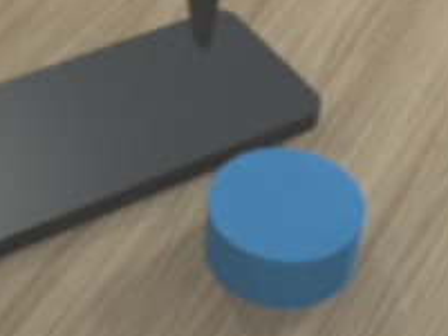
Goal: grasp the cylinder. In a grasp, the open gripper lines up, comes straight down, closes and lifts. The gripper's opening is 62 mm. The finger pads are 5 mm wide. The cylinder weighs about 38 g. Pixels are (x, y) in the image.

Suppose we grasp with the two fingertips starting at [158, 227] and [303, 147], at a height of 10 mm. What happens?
It slips out as the fingers close.
